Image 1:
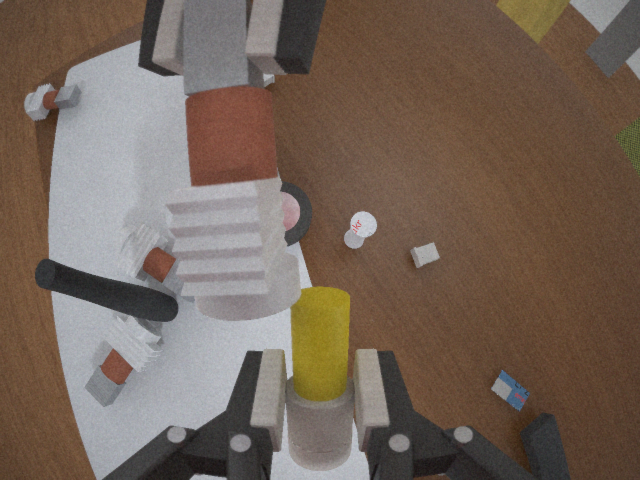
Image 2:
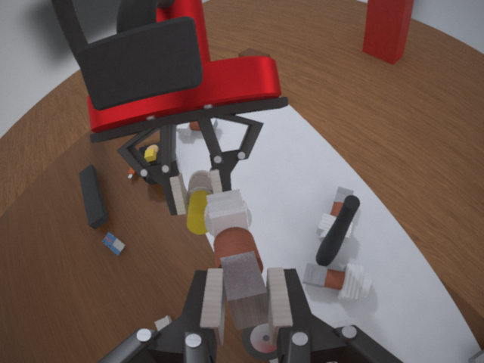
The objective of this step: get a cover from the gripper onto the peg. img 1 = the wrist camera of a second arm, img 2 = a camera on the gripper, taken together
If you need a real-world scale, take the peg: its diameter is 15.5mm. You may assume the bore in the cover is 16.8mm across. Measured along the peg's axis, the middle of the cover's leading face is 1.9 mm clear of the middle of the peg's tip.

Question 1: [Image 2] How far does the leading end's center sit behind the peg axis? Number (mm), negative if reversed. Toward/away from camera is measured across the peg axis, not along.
-9
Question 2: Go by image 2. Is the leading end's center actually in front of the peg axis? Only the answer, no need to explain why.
yes
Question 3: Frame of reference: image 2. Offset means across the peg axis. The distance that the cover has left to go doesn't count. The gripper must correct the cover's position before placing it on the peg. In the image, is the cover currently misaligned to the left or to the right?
To the right
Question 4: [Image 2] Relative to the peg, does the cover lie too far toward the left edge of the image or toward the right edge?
It lies too far toward the right edge.
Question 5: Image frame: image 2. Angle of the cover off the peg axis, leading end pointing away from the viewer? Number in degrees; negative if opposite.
2
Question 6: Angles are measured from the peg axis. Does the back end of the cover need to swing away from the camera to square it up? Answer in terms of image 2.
Yes
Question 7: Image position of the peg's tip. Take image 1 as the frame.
(319, 296)
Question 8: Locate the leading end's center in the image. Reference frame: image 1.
(248, 297)
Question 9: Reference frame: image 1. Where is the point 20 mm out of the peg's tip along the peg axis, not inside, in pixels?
(319, 219)
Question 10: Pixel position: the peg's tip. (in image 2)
(199, 224)
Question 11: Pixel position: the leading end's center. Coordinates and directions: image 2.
(226, 213)
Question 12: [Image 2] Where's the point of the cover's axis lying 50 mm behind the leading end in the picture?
(241, 276)
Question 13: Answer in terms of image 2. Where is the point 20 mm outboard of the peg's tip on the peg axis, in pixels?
(198, 246)
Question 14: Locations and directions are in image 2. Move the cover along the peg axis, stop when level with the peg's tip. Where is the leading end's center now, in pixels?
(226, 211)
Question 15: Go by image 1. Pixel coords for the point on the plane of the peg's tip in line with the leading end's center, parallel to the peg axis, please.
(248, 304)
